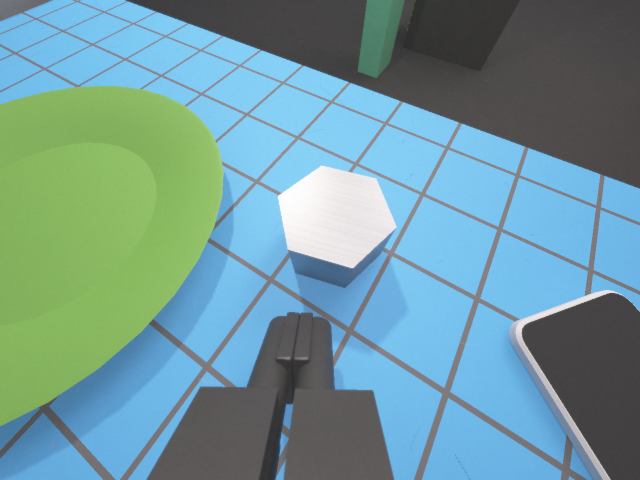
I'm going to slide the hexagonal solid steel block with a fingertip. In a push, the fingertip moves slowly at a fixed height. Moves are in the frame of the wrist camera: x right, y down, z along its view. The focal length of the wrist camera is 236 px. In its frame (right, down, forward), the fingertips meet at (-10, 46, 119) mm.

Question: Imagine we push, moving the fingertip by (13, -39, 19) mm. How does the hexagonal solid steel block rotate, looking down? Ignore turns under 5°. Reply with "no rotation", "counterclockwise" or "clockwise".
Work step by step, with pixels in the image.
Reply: The push goes from (300, 331) to (325, 252).
In the image, it goes mostly up.
The center of mass is at (333, 228).
The push's line passes through the center of mass.
Pushing up, through the center of mass, slides it with almost no turn.
Answer: no rotation
